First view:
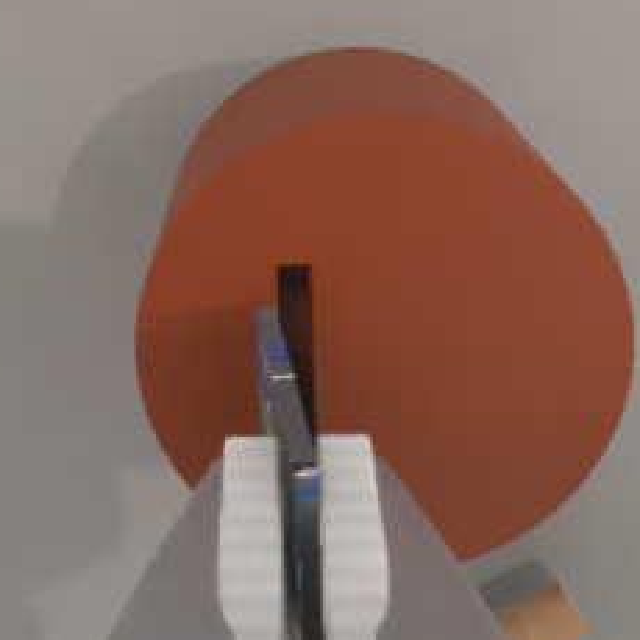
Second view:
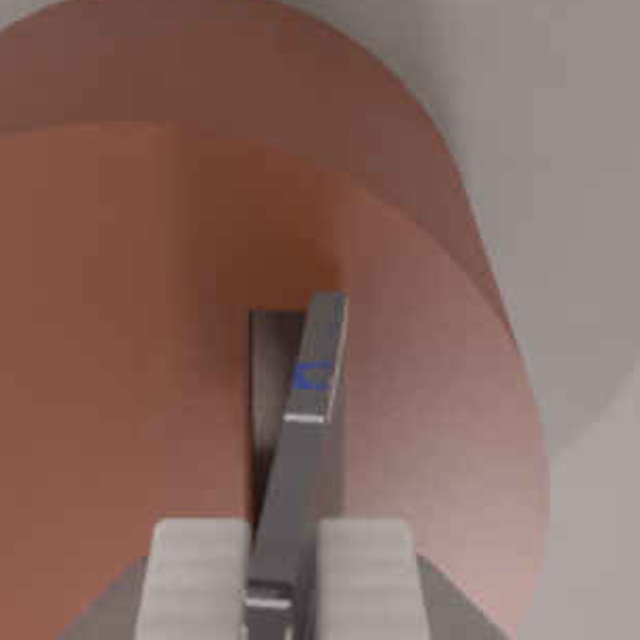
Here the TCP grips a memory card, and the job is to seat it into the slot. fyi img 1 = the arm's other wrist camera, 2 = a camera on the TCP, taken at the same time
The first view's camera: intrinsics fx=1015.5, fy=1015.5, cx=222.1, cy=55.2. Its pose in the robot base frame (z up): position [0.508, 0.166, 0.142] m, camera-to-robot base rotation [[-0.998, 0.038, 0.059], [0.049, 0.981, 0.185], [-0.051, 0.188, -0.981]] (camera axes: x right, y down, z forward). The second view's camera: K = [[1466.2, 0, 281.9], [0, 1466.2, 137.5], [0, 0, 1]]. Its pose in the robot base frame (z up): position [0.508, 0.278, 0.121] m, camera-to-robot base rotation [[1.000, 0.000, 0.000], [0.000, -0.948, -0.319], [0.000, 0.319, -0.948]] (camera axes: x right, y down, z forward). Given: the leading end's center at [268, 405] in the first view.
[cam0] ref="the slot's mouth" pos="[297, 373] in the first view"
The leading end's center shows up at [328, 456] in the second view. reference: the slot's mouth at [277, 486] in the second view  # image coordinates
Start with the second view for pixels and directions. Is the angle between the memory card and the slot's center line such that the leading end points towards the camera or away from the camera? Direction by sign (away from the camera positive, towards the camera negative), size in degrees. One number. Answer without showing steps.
0
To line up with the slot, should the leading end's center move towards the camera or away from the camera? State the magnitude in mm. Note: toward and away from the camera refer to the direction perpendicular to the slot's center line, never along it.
Away, 3.0 mm
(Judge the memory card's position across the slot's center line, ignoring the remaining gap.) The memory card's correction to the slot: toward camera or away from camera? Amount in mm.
Away from camera, 3.0 mm.
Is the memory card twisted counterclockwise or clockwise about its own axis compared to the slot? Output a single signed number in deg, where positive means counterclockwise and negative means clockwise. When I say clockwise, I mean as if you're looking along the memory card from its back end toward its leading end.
0
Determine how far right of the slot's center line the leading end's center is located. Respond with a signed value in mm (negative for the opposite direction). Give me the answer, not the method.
3.4
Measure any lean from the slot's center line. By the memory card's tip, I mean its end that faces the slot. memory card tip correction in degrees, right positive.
-7
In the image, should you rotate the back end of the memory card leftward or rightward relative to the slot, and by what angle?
Rightward, 7°
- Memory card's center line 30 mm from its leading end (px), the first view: [308, 588]
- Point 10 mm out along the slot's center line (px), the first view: [299, 421]
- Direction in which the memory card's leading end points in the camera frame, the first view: [-0.07, -0.18, 0.98]
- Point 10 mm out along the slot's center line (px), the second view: [277, 575]
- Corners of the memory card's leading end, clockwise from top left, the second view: [313, 289], [346, 291], [342, 610], [311, 608]
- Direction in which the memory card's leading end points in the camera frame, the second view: [0.12, -0.32, 0.94]
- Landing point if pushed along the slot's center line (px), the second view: [327, 446]
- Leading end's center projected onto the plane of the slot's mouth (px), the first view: [269, 399]
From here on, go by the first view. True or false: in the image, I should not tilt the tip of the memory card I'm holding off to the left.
True
